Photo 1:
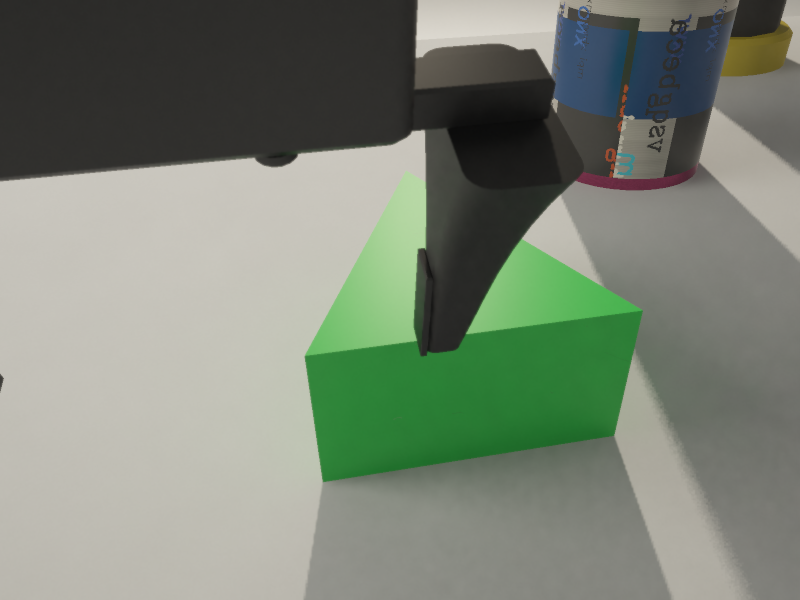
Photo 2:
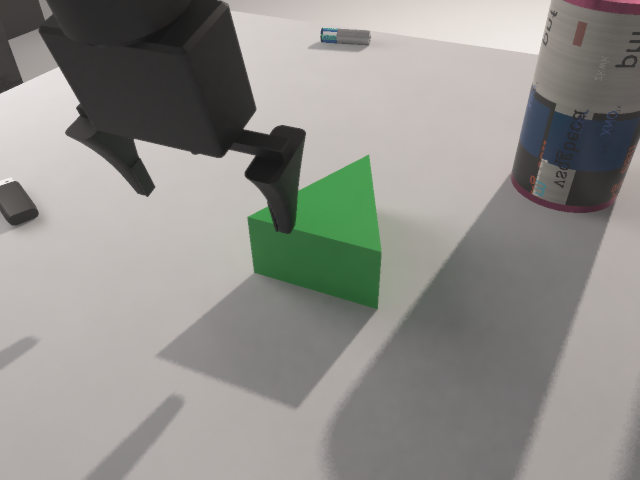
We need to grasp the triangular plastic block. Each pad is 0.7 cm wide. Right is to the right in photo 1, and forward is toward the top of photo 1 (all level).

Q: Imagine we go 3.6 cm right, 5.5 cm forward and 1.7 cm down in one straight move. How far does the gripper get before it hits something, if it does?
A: About 1.6 cm
